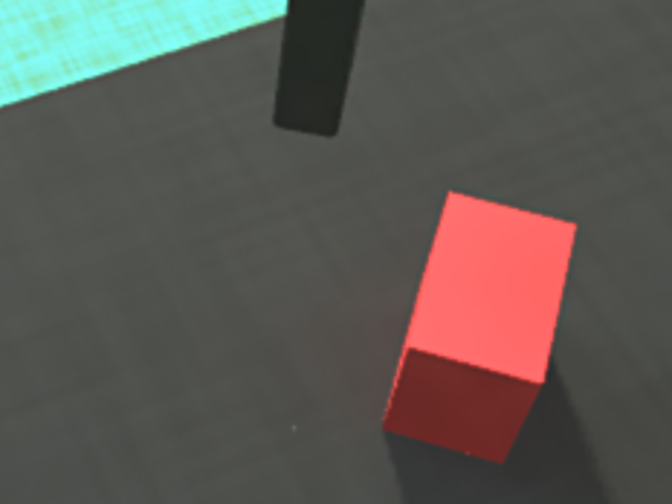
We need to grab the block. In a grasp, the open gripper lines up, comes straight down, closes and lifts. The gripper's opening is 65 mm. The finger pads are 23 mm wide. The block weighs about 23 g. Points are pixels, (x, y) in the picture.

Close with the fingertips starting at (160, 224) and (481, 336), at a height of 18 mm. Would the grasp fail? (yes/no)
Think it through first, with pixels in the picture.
Way in: a finger hits the block at (516, 253).
Answer: yes
